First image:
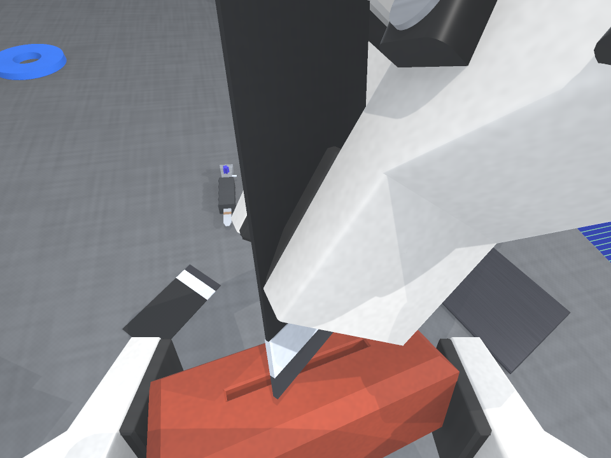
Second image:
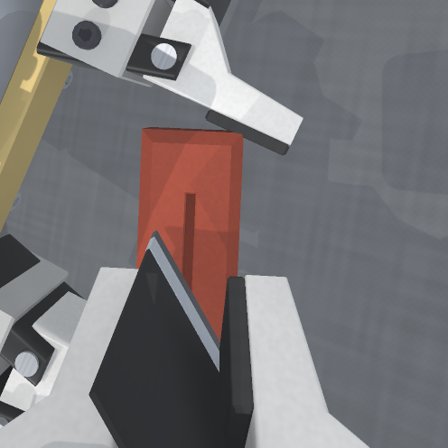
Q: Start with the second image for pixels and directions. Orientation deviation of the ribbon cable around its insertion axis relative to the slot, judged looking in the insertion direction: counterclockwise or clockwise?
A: counterclockwise
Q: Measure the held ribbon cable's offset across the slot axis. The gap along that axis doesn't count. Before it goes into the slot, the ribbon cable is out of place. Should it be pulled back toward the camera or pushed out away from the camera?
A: Pulled back
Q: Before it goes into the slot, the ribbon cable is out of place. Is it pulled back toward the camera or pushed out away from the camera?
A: Pushed out
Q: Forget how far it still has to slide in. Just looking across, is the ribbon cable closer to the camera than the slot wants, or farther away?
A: farther away
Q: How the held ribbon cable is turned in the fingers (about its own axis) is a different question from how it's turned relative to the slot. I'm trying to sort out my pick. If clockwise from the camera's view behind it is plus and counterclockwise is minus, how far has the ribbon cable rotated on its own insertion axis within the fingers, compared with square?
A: -32°
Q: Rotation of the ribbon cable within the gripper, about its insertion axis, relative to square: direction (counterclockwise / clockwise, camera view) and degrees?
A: counterclockwise, 32°
